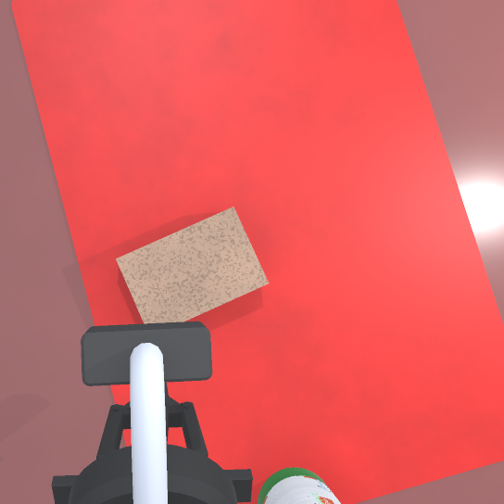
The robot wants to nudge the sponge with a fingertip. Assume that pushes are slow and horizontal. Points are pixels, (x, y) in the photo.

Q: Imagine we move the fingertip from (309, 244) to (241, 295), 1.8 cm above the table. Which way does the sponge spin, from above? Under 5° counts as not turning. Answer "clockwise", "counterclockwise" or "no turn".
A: clockwise
